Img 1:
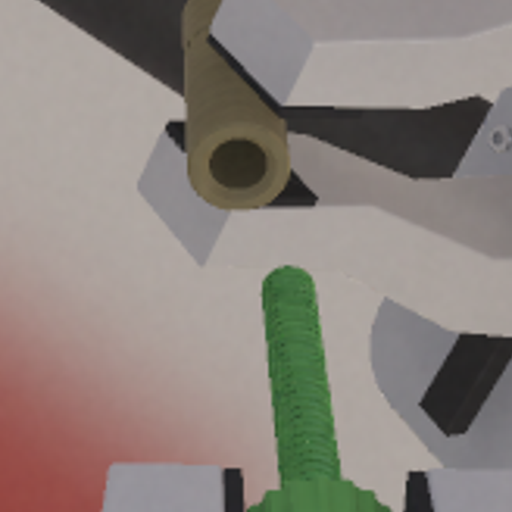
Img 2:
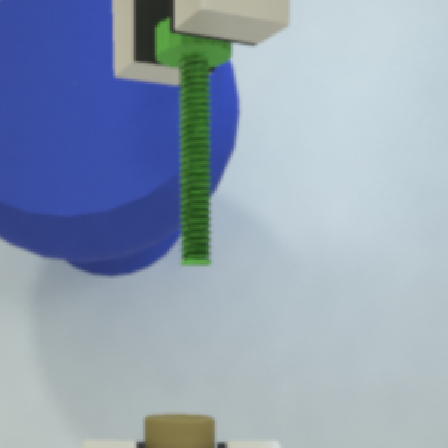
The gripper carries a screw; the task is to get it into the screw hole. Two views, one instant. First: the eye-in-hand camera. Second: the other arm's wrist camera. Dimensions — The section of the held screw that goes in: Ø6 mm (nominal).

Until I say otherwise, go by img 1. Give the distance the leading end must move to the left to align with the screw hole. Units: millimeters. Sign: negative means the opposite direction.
+4.3
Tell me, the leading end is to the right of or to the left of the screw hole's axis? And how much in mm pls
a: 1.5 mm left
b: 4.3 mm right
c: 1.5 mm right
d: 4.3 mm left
b
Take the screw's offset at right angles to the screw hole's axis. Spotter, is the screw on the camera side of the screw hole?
Yes
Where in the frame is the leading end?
[287, 286]
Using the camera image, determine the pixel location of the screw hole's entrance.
[238, 168]
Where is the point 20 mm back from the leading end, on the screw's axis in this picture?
[301, 401]
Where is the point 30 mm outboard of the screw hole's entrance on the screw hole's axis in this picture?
[250, 308]
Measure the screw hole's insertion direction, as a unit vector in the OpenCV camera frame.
[0.01, -0.45, 0.89]
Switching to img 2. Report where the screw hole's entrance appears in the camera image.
[179, 416]
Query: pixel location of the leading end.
[195, 264]
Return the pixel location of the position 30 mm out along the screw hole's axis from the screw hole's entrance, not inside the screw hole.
[178, 255]
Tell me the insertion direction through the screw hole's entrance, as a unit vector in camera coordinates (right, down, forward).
[0.00, 0.99, -0.11]
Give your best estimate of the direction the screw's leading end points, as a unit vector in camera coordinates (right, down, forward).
[0.00, 0.99, -0.11]
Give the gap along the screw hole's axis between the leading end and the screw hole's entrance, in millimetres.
27.9
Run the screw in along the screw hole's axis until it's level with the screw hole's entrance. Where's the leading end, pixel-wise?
[196, 418]
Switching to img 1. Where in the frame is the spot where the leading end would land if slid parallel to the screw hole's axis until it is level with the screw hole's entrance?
[272, 159]
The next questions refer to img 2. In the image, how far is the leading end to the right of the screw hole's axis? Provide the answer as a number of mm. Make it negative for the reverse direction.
+3.2
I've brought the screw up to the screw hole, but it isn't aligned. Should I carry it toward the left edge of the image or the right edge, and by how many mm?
The left edge, 3.2 mm
